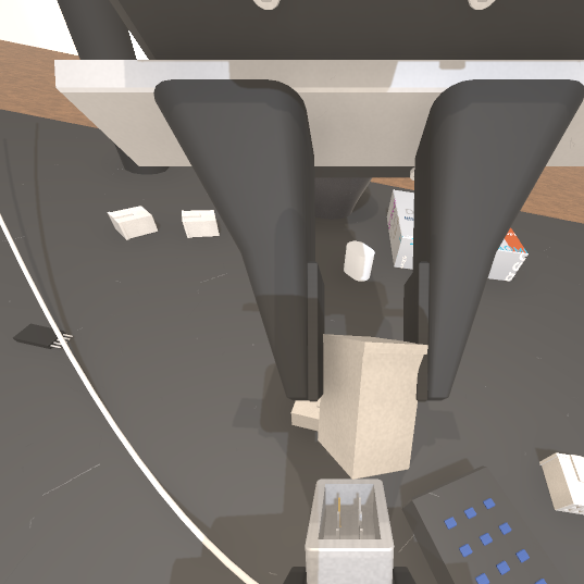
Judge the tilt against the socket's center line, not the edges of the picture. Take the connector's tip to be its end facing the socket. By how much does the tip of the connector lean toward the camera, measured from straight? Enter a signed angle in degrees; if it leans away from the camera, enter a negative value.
4.7°

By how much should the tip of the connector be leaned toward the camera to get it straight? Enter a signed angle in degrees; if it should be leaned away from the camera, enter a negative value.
-4.7°

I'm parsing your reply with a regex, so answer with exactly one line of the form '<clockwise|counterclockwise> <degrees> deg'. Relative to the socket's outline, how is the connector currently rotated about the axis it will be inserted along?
counterclockwise 25.7 deg

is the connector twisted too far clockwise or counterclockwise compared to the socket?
counterclockwise

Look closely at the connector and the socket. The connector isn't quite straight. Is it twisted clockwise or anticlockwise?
anticlockwise

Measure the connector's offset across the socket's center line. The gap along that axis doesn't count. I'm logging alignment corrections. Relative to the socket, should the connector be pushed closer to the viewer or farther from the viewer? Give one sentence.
It should be pushed farther from the viewer.

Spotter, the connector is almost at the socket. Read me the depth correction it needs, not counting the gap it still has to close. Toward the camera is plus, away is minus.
-1.3 mm

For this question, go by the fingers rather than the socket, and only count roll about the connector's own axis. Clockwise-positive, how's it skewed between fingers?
-25.9°

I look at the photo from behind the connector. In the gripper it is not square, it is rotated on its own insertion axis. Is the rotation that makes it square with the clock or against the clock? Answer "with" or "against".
with

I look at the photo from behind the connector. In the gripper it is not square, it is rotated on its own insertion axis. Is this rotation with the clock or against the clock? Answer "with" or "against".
against

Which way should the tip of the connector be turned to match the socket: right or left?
Right

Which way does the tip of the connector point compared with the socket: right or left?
Left

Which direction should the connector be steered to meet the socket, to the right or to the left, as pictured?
It should be steered to the left.
